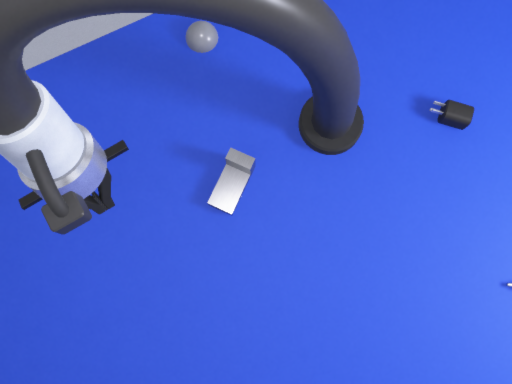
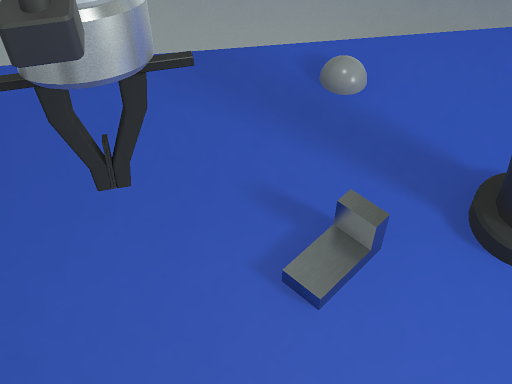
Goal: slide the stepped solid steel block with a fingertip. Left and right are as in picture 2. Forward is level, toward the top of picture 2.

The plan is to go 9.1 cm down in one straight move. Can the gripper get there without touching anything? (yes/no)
no
